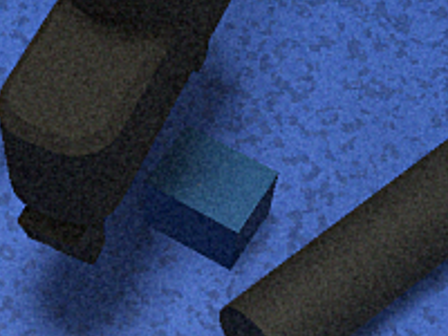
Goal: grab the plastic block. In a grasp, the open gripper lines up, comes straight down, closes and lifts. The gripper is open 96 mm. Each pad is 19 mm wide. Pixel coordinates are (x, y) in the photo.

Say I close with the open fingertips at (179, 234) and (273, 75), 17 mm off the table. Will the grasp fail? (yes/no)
no
